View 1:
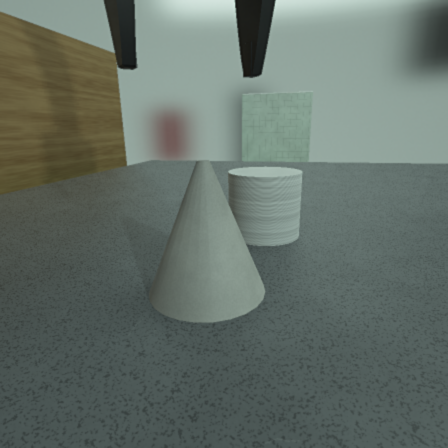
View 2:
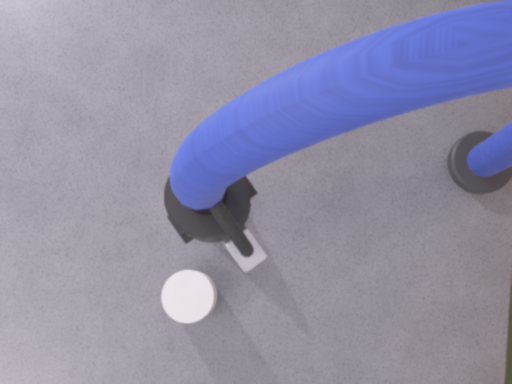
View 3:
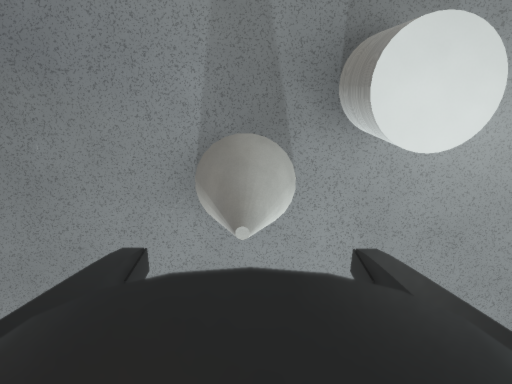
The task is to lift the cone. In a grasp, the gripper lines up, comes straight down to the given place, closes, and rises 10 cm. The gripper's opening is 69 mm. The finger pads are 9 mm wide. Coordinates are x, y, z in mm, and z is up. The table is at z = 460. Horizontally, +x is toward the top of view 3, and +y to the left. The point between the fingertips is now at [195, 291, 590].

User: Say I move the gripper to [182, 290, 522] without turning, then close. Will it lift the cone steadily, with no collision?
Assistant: Yes

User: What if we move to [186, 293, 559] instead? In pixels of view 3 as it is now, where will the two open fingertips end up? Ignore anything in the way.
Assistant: [167, 241] and [324, 242]

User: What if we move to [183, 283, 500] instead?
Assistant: [208, 201] and [320, 201]

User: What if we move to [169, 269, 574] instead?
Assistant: [221, 294] and [387, 295]

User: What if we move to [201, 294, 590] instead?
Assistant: [138, 243] and [344, 244]
